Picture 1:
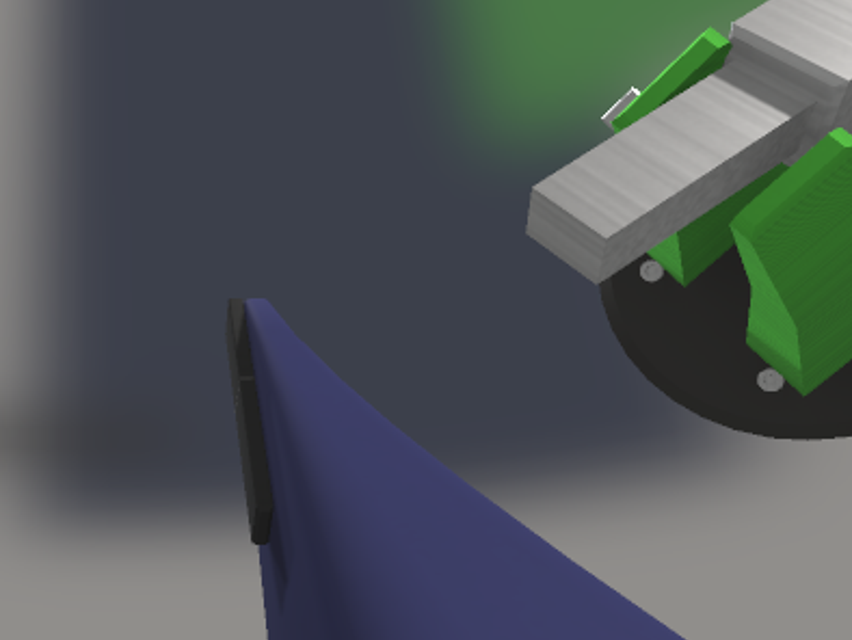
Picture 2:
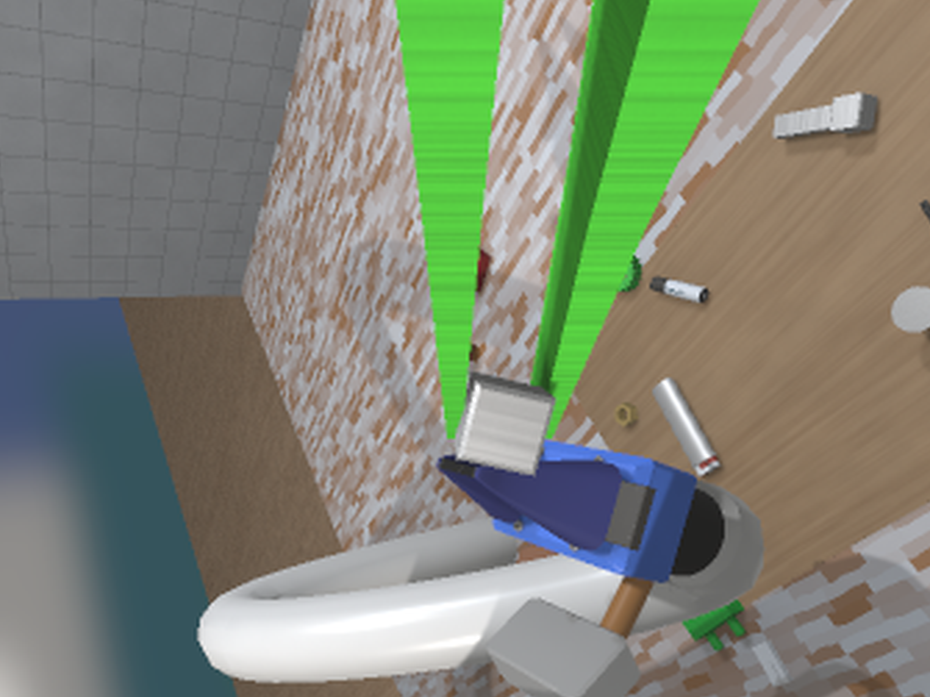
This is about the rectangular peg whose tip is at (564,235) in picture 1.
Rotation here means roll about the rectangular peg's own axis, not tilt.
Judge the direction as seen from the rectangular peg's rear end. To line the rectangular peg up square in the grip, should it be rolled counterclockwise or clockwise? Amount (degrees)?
13° counterclockwise
